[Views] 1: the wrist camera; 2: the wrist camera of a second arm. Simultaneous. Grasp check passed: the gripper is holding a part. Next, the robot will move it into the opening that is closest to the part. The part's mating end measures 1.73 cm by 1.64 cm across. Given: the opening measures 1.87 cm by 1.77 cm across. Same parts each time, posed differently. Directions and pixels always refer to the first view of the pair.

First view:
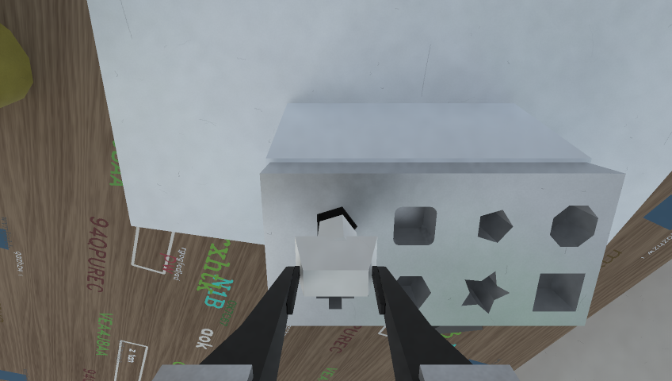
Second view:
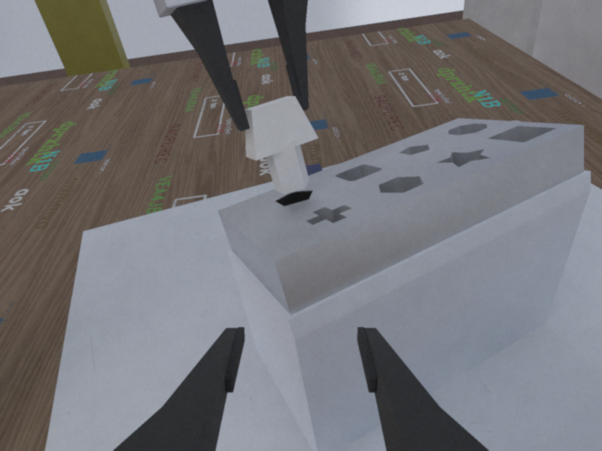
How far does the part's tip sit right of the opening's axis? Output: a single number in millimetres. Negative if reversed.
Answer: 0.5
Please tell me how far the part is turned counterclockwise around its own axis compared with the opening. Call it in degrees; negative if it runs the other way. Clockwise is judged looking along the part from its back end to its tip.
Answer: 0
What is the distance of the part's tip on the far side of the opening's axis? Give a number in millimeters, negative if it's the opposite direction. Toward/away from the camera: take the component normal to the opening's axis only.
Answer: 0.3
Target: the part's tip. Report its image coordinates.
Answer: (336, 231)

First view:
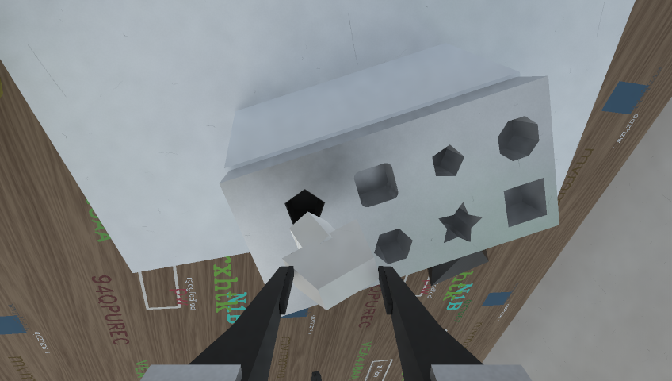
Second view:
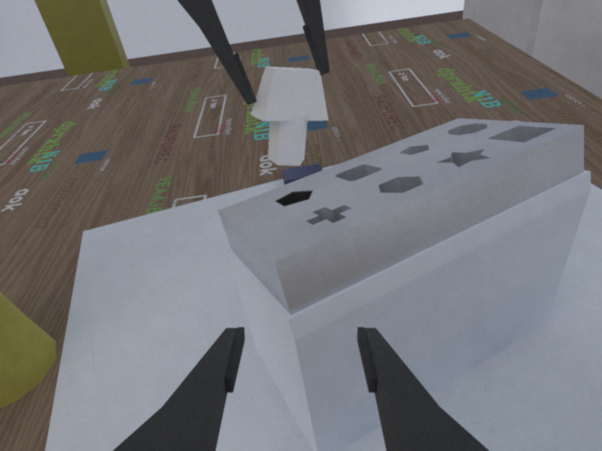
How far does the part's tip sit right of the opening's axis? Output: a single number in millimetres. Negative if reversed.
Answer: 0.8
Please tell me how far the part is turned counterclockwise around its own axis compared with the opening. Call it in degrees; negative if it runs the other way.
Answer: 1
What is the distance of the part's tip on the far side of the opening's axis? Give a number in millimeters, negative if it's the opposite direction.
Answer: 2.3
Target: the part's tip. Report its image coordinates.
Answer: (307, 229)

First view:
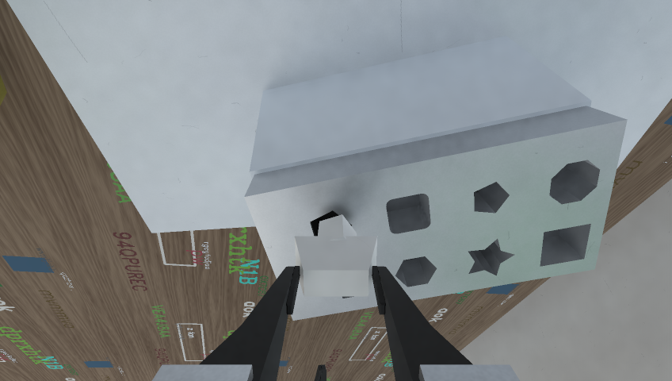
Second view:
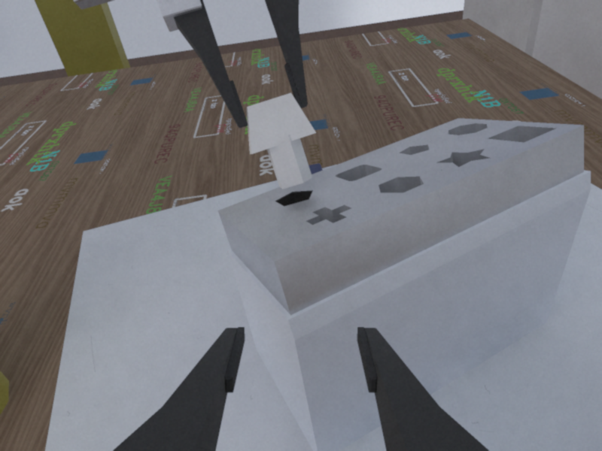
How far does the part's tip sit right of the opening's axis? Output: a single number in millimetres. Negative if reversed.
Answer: 2.5
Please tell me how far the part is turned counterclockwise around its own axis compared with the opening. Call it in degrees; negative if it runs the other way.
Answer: -12
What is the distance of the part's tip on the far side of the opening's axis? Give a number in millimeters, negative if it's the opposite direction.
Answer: -2.7
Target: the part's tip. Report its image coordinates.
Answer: (336, 231)

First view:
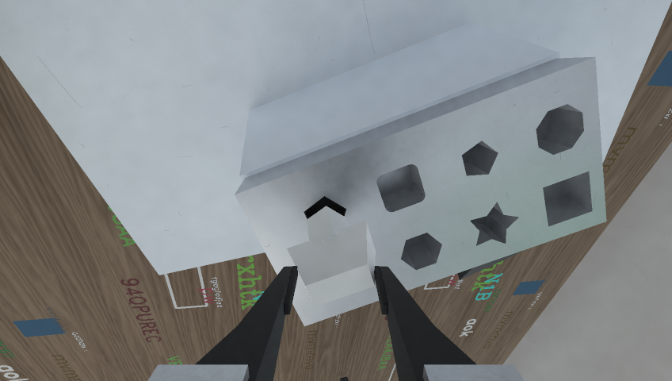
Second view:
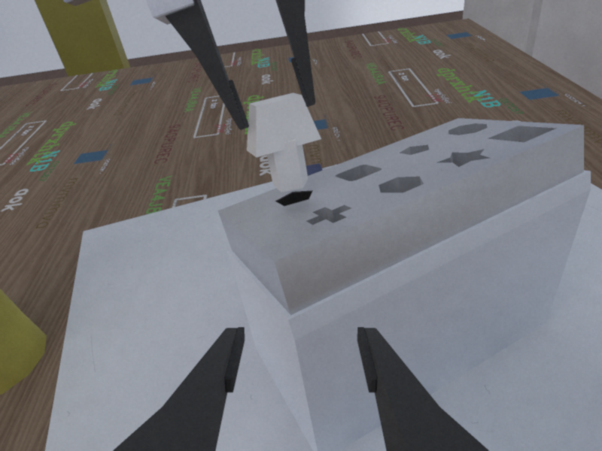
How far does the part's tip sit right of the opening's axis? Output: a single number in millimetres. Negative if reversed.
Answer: 0.0
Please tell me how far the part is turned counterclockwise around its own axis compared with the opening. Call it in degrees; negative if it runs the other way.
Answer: -3
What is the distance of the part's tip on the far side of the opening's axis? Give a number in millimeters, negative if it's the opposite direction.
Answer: 0.0
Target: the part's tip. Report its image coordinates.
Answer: (326, 223)
